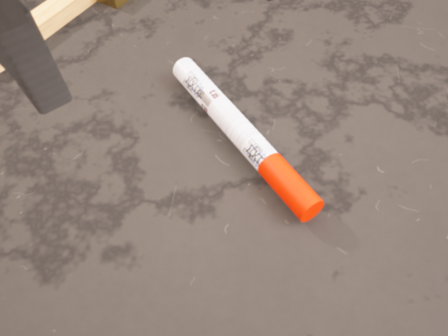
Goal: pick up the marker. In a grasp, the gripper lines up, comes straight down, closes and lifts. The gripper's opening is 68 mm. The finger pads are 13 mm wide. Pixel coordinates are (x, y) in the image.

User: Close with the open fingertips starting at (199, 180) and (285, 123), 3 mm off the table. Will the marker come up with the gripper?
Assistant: Yes.
